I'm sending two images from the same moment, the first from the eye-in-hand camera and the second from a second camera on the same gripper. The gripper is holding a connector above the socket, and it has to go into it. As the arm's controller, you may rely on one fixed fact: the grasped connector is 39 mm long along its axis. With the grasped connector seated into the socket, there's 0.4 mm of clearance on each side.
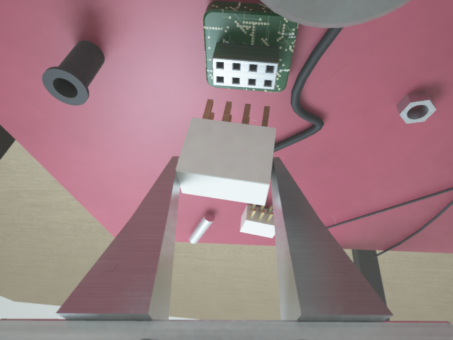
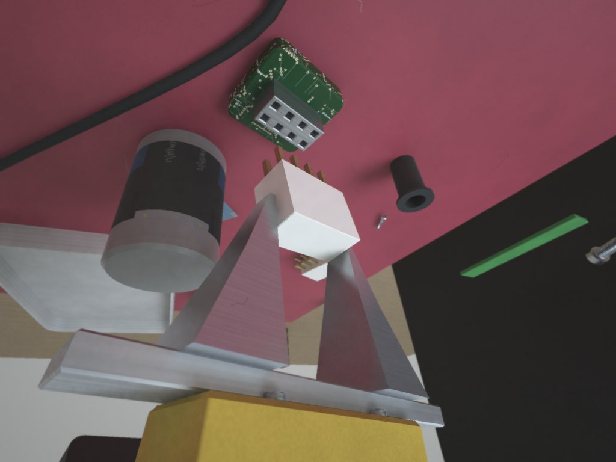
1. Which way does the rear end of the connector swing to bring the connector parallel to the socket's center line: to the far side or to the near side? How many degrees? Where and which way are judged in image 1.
7° to the near side
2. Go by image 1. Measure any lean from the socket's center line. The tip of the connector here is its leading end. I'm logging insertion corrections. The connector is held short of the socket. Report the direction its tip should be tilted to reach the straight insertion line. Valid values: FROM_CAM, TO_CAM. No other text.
FROM_CAM
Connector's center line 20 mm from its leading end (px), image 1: [230, 148]
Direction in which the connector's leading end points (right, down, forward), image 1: [0.17, -0.84, 0.51]
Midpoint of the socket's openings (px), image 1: [244, 74]
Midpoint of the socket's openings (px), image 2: [290, 126]
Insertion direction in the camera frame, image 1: [0.12, -0.78, 0.61]
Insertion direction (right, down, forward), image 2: [-0.08, -0.83, 0.55]
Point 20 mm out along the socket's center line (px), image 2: [292, 155]
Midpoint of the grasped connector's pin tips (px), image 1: [238, 111]
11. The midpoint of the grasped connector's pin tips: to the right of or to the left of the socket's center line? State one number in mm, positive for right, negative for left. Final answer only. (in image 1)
0
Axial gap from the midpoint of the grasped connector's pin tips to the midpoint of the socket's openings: 27 mm
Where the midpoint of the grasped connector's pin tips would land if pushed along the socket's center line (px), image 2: [290, 127]
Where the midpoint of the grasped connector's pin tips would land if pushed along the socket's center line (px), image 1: [243, 74]
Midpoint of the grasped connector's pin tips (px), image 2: [294, 167]
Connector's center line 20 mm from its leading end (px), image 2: [303, 202]
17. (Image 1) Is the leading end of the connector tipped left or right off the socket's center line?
Right
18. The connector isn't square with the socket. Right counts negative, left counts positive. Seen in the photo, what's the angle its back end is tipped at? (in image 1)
3°
